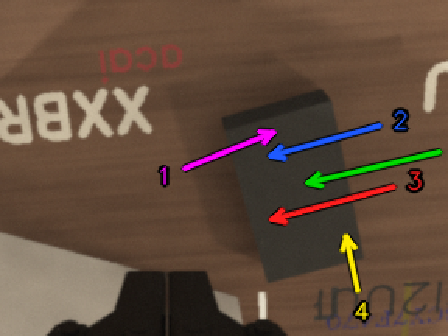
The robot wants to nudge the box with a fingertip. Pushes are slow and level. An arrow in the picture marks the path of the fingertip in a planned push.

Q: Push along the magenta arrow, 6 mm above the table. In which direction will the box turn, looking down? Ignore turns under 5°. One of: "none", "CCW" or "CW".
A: CW
